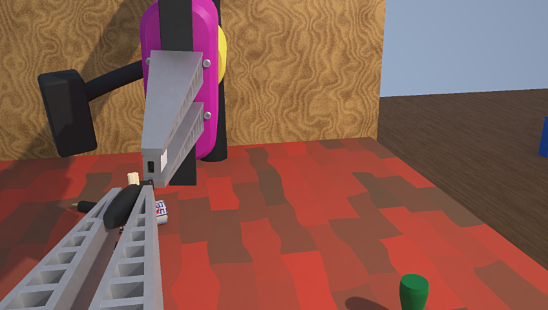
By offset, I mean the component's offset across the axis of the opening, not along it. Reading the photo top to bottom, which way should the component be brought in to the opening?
Toward the top

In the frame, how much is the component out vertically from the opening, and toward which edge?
6.0 mm, toward the bottom edge

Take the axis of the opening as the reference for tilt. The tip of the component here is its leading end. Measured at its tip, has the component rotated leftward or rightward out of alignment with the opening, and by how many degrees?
Rightward, 7°

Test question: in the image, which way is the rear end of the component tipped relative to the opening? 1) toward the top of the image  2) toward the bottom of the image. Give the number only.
1

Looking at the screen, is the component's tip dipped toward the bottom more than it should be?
Yes

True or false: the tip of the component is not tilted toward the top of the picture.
True

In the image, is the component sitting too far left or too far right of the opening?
Right

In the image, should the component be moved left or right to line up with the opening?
Left
